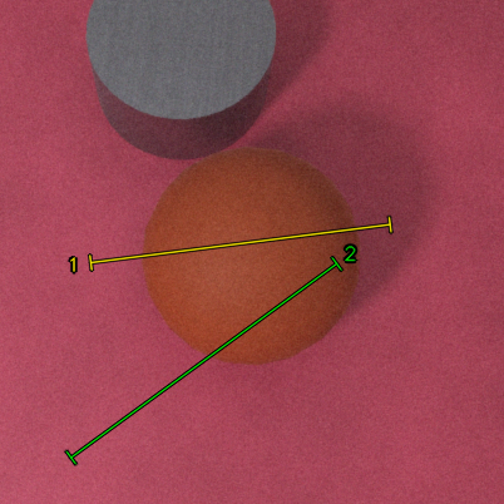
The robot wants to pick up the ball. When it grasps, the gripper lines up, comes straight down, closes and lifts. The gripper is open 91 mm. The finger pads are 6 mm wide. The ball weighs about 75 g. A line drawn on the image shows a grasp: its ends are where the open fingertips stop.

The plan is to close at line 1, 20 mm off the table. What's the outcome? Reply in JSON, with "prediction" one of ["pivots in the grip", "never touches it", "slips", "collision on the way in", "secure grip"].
{"prediction": "secure grip"}
